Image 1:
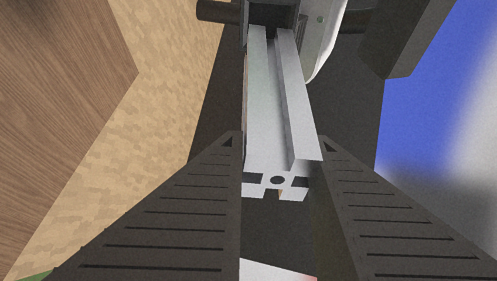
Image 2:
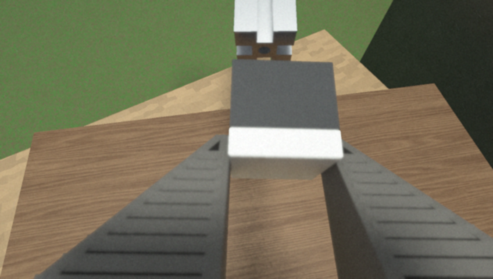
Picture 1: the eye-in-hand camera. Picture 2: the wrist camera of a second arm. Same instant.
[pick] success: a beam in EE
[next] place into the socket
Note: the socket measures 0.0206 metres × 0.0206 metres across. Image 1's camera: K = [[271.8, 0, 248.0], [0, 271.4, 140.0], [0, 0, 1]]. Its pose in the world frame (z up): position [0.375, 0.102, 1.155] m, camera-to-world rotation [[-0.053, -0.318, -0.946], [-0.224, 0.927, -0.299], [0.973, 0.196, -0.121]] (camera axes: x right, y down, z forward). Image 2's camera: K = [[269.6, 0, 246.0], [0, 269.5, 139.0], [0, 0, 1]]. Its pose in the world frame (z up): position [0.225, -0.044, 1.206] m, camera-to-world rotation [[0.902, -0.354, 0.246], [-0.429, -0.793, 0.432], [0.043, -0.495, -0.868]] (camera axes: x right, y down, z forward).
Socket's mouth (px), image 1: (267, 26)
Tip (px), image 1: (267, 47)
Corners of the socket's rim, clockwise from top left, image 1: (248, 3), (291, 7), (284, 47), (246, 44)
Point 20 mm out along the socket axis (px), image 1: (267, 45)
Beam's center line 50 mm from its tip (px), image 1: (272, 116)
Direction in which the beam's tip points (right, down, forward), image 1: [0.01, -0.72, 0.69]
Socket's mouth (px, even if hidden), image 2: (275, 85)
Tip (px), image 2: (264, 50)
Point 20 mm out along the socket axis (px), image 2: (274, 37)
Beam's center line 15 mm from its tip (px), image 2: (264, 15)
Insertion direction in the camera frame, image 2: [-0.02, 0.94, -0.33]
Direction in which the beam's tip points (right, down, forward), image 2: [-0.02, 0.95, -0.30]
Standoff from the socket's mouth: 14.2 mm
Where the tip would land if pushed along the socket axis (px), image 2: (264, 85)
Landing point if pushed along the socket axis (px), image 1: (267, 34)

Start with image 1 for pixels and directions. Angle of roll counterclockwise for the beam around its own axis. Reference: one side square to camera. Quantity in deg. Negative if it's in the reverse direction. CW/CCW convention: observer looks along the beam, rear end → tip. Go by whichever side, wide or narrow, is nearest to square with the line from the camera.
-14

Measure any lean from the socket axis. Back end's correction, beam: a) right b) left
b

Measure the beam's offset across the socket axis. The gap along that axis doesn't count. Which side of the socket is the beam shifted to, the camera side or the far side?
The far side, 3.8 mm.

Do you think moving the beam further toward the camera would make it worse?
No

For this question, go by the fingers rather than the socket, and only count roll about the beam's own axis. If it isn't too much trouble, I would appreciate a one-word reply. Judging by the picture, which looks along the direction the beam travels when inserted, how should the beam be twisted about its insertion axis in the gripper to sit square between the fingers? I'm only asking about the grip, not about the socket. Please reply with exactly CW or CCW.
CCW

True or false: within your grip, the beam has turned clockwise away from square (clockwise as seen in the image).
True

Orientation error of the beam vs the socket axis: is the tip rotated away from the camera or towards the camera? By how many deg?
0°

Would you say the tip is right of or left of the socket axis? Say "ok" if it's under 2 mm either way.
ok

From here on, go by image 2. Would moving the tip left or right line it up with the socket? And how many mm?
Right, 3.8 mm
